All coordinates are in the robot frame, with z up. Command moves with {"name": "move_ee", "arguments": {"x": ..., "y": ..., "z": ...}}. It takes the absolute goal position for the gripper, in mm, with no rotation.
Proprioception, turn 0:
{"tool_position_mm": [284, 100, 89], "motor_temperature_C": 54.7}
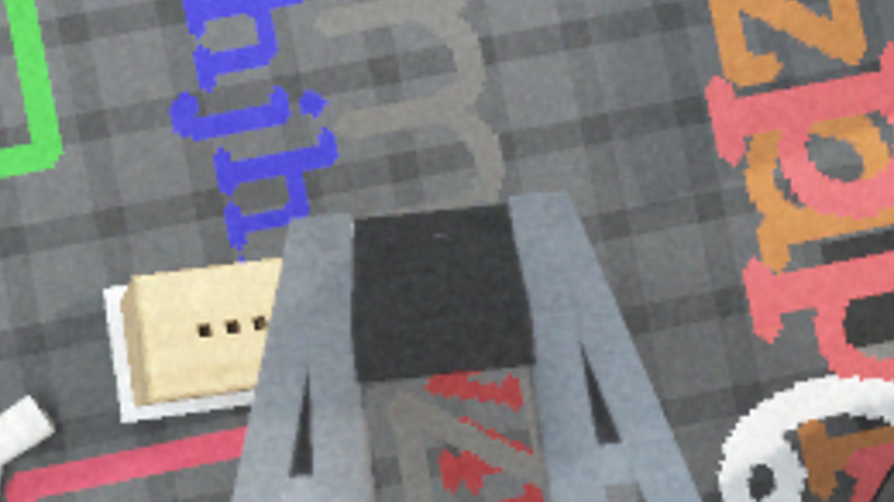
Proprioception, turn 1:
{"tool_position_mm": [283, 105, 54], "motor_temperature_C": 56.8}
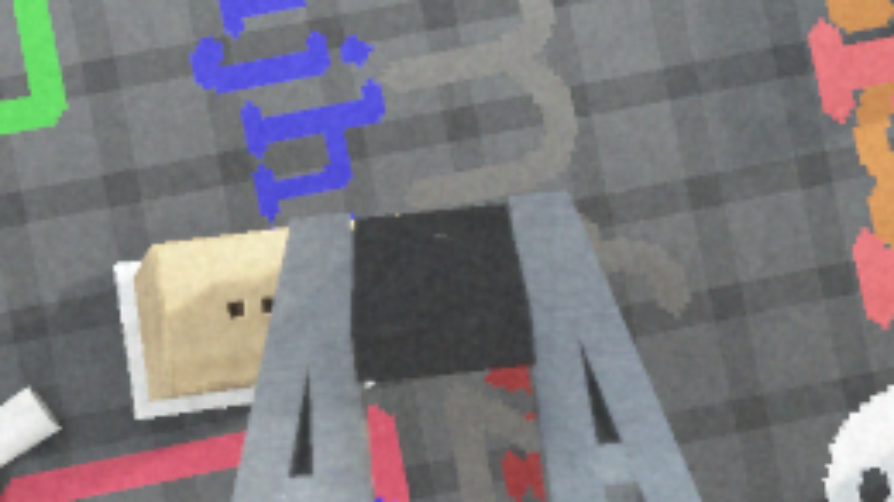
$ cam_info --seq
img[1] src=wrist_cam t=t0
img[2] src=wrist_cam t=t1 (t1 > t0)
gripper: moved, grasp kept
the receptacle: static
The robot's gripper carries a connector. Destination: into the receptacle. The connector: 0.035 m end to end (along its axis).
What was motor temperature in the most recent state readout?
56.8 C
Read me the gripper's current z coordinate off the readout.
54 mm
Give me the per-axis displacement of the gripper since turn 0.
[-1, 5, -35]
